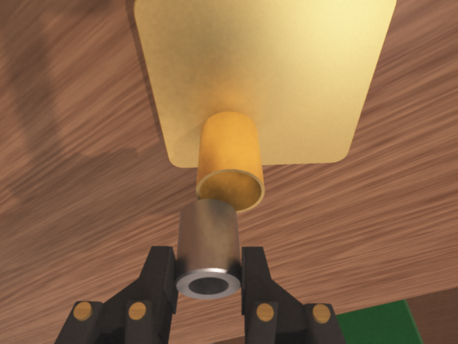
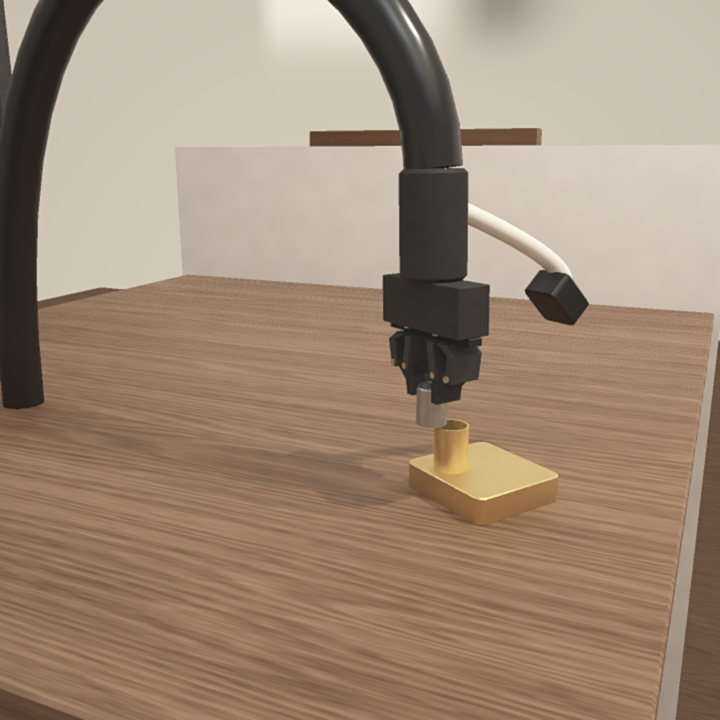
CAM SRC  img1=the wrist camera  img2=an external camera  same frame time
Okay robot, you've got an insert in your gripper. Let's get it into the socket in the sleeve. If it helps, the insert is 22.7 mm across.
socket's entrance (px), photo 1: x=230, y=193
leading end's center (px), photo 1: x=208, y=217
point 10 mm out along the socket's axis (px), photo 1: x=230, y=215
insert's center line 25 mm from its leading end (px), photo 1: x=208, y=277
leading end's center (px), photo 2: x=430, y=422
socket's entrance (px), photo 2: x=451, y=425
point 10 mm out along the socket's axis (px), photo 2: x=451, y=412
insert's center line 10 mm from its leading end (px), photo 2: x=431, y=409
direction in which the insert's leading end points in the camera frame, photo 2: [-0.01, 0.96, 0.28]
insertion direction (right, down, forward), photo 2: [0.00, 0.97, 0.26]
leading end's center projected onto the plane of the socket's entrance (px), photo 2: x=430, y=424
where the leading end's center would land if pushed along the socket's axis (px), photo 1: x=208, y=213

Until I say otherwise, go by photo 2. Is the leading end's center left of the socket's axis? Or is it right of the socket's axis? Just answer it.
left

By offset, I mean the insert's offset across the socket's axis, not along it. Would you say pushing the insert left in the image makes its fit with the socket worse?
Yes

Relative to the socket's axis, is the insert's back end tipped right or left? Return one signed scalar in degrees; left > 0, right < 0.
-1

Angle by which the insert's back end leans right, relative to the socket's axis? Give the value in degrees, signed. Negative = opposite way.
1

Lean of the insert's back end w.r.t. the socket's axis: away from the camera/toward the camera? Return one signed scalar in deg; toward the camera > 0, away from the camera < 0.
1
